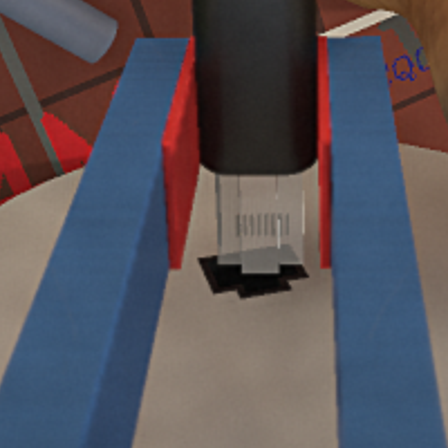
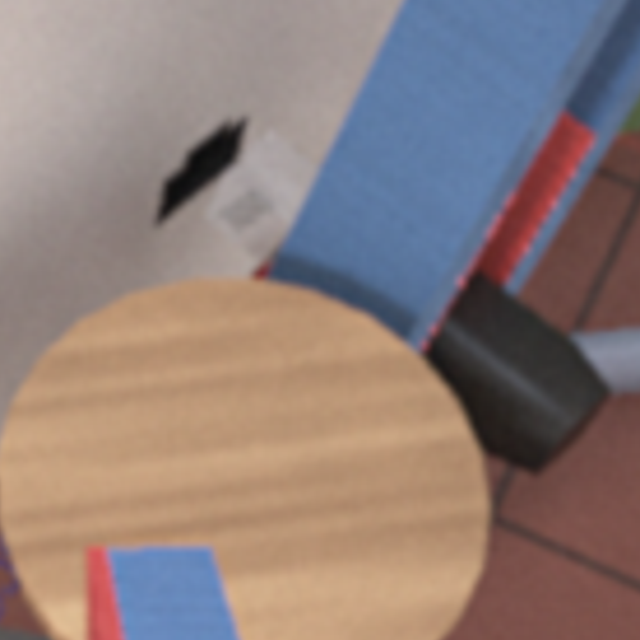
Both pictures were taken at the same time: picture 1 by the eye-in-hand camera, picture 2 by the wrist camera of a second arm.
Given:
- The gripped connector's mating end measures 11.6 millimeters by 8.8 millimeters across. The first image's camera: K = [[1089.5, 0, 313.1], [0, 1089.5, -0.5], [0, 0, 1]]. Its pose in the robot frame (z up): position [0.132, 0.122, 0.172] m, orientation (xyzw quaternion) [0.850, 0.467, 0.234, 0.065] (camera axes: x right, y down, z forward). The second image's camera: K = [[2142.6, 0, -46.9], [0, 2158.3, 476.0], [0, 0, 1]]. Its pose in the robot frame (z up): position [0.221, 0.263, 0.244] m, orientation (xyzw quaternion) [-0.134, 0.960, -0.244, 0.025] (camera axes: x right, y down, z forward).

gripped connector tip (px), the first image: (262, 251)
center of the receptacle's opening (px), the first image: (252, 268)
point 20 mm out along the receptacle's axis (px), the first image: (255, 144)
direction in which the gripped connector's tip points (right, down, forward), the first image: [0.01, 0.94, 0.34]
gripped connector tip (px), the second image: (241, 176)
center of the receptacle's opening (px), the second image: (201, 171)
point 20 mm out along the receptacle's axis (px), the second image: (329, 278)
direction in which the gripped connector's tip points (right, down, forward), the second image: [-0.72, -0.62, 0.31]
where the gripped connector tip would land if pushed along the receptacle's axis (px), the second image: (206, 147)
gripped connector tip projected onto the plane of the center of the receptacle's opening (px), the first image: (261, 285)

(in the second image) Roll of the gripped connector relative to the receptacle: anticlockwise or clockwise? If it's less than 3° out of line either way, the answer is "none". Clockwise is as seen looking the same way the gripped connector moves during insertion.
clockwise

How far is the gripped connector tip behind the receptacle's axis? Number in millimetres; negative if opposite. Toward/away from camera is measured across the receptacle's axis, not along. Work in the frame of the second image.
-3.7

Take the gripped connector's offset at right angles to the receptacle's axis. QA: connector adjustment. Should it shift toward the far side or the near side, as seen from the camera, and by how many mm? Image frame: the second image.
Far side, 3.7 mm

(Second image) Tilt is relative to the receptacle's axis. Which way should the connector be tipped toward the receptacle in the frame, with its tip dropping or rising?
rising

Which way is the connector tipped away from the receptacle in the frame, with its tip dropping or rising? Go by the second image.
dropping

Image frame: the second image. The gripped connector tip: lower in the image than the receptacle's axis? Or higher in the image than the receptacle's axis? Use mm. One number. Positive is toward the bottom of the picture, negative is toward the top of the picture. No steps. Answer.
-2.4

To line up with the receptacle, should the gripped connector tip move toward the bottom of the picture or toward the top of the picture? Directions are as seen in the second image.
down

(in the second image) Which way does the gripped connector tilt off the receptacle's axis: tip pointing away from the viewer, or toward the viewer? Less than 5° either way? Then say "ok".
ok

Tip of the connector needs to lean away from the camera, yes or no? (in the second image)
Yes
